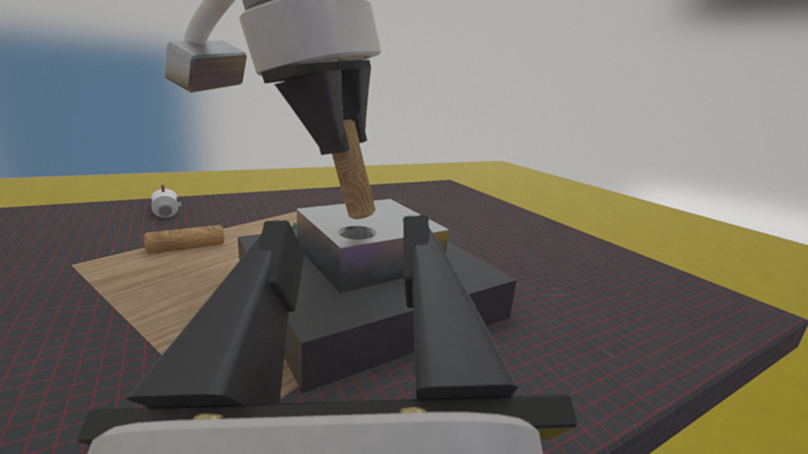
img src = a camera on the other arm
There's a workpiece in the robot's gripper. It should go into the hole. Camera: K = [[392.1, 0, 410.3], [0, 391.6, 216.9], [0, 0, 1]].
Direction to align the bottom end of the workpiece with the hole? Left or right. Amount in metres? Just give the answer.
left, 0.0034 m
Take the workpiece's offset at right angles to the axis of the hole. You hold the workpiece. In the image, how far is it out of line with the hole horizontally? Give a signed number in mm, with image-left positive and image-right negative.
-3.4 mm
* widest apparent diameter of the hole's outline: 33 px
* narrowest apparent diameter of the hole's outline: 12 px
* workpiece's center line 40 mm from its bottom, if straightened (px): (364, 158)
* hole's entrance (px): (357, 232)
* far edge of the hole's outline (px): (357, 226)
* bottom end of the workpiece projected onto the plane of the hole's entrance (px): (362, 229)
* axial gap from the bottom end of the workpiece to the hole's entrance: 0.0109 m
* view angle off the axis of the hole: 69 deg
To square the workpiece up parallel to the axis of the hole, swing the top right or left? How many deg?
right, 16 deg
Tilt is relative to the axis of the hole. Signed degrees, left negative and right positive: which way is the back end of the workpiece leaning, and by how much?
-16°
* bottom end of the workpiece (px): (362, 215)
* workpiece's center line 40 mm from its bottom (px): (348, 159)
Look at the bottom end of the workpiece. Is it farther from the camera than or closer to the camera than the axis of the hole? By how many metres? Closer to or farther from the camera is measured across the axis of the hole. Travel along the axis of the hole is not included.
farther, 0.0055 m
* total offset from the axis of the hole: 0.0064 m
